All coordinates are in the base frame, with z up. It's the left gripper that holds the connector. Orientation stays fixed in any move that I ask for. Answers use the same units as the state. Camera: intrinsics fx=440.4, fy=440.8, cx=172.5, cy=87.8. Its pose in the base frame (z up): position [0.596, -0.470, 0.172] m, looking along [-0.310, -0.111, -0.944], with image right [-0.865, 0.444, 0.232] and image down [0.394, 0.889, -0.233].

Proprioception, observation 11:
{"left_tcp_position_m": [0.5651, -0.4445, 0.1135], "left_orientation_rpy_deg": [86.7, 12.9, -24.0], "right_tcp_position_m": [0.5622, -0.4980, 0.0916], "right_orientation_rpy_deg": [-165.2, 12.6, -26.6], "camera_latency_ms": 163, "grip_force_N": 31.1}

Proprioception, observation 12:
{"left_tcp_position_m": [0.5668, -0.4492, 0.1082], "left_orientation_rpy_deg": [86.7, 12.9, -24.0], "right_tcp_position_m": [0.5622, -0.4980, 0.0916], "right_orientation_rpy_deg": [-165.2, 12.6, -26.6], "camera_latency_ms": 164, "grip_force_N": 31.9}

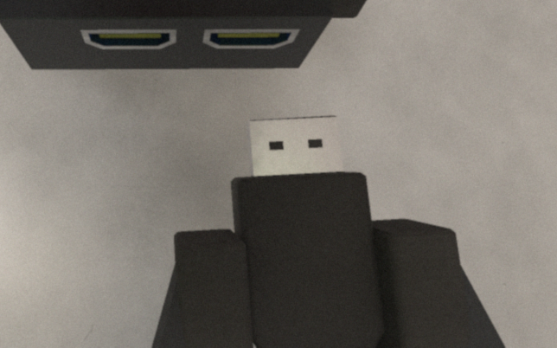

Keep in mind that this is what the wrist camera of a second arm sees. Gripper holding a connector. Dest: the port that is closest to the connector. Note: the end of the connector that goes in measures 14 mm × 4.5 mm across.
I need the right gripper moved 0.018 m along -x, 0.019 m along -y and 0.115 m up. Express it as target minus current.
[-0.0180, -0.0190, 0.1150]
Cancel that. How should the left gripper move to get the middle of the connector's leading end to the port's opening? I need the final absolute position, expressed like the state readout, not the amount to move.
[0.5628, -0.4649, 0.1018]
